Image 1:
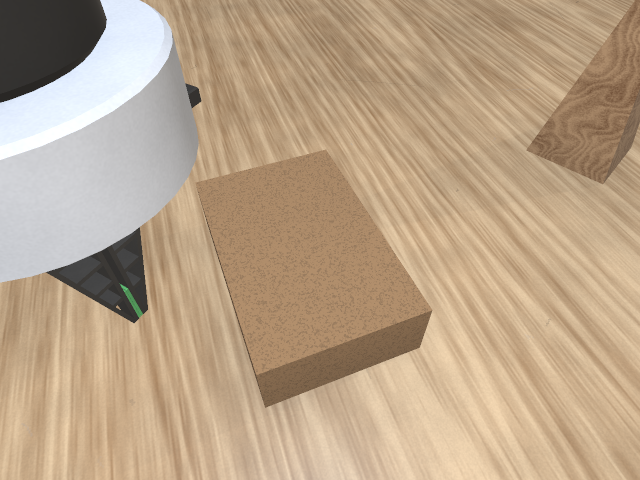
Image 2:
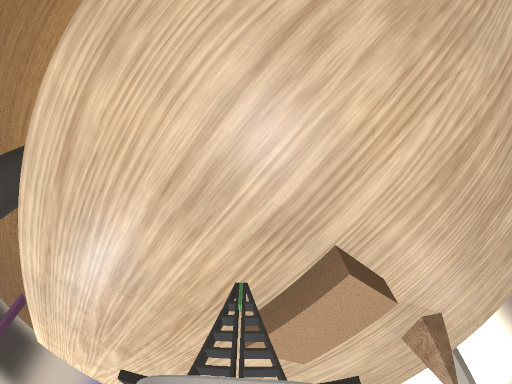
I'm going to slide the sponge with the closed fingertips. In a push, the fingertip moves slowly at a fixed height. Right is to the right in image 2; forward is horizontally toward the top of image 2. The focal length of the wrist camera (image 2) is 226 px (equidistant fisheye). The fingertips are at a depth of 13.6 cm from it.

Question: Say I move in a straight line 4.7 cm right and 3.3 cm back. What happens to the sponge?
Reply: It slides along with almost no turn.

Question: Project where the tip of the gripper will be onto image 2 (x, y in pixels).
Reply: [306, 313]

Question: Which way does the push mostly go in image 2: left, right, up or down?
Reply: right

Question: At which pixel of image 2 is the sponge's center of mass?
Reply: [318, 317]

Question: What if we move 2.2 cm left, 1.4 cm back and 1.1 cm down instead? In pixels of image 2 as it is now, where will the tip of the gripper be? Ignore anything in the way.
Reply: [213, 287]
